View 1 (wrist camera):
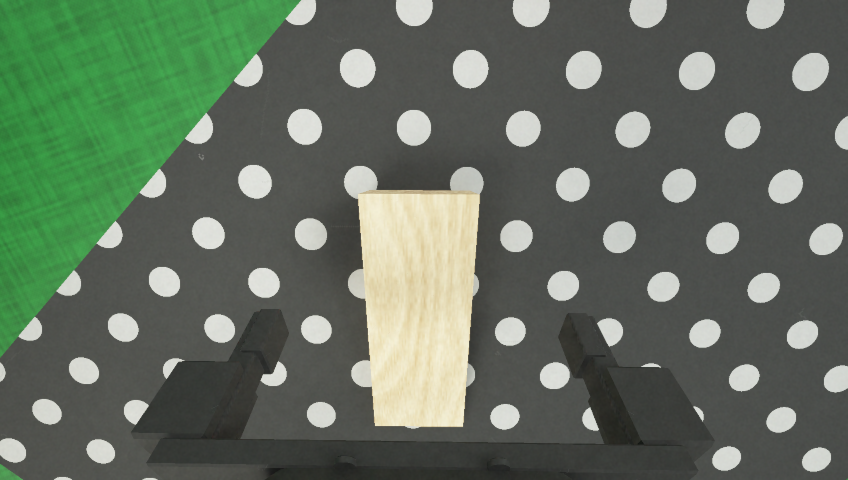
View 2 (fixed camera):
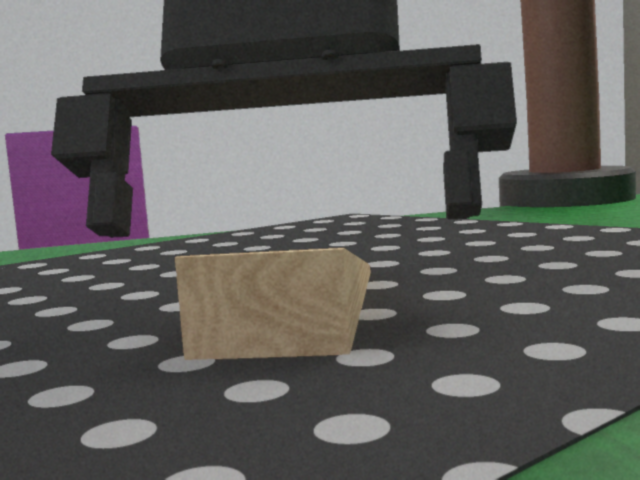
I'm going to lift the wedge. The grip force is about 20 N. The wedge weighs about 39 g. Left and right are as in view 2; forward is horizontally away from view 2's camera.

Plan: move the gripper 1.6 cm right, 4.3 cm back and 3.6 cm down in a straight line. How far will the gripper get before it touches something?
About 4.2 cm
